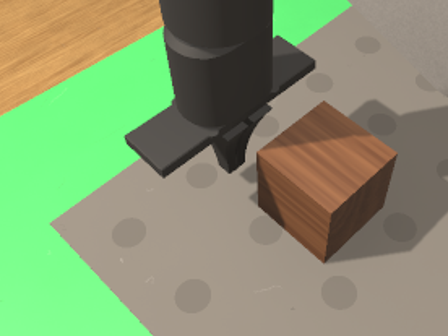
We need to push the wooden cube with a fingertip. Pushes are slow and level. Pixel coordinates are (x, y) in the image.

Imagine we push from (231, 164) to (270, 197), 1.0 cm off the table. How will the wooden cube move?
It slides, and turns counterclockwise by about 15° (seen from above).
